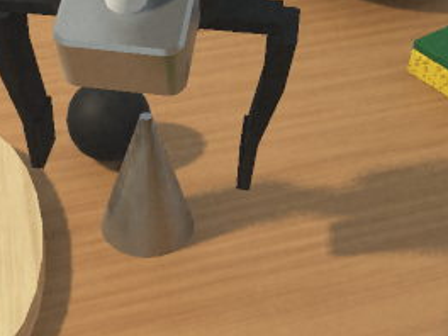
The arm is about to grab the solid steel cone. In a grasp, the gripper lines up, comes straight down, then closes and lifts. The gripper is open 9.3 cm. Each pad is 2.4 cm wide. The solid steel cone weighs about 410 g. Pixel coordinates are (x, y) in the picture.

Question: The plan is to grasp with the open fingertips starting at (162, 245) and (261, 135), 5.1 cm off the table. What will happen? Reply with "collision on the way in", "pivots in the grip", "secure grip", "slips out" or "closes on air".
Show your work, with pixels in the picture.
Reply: Way in: clear.
Between the pads: nothing. They close 2.2 cm to the side of it.
Answer: closes on air
